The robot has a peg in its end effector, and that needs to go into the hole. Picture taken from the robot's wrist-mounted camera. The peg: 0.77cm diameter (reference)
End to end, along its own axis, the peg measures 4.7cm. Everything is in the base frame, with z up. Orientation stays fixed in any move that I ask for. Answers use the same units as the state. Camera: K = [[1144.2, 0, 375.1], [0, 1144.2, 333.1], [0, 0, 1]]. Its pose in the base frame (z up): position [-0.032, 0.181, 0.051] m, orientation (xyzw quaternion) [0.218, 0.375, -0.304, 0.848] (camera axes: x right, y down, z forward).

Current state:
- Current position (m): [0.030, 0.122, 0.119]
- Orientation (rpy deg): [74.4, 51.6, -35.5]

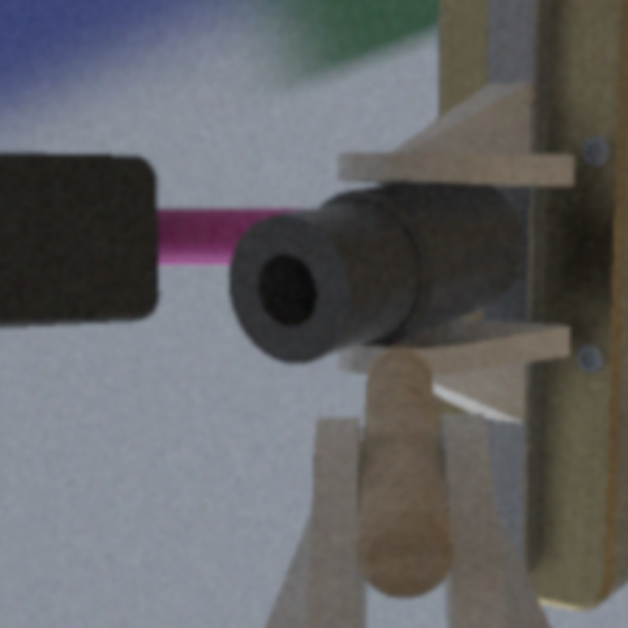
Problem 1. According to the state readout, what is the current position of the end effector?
[0.030, 0.122, 0.119]

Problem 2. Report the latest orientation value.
[74.4, 51.6, -35.5]

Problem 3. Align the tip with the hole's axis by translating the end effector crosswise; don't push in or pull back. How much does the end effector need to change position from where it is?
[-0.011, -0.006, 0.015]
